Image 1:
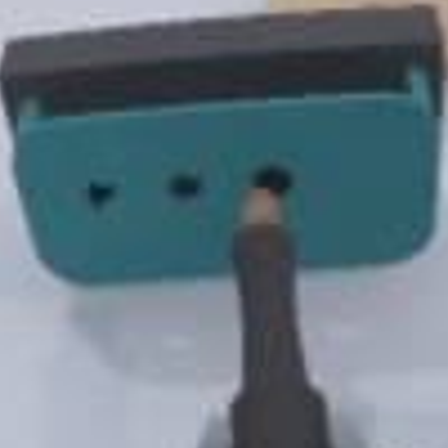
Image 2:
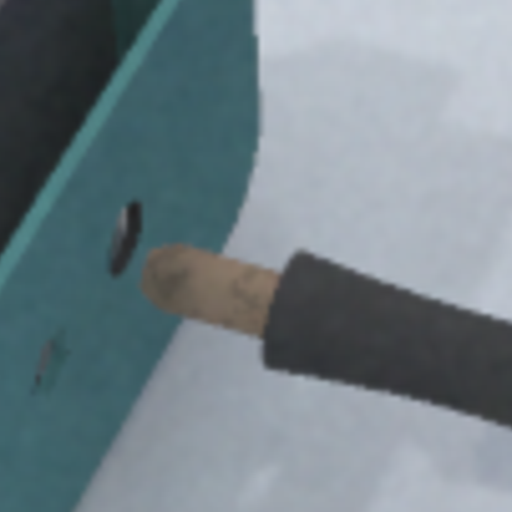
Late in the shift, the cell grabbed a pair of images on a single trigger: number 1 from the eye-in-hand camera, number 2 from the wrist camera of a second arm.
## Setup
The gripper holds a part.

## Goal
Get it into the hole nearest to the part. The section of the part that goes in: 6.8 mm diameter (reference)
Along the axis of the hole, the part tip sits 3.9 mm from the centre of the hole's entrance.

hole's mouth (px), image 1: (272, 182)
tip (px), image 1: (258, 196)
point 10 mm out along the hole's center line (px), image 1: (274, 216)
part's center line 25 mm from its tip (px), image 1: (266, 288)
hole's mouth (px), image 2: (125, 238)
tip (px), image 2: (149, 271)
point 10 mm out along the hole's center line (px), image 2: (217, 267)
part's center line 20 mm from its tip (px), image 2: (340, 325)
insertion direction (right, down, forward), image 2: [-0.92, -0.30, 0.24]
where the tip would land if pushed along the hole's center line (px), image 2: (113, 259)
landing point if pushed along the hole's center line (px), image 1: (257, 183)
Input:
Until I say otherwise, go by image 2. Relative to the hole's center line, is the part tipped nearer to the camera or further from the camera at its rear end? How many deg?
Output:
further, 1 degree
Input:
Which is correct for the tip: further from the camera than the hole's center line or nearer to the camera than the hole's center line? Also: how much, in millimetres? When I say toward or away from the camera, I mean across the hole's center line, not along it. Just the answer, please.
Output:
nearer, 1.7 mm
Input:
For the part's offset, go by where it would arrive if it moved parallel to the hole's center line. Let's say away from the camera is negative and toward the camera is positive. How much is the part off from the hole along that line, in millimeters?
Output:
+1.7 mm
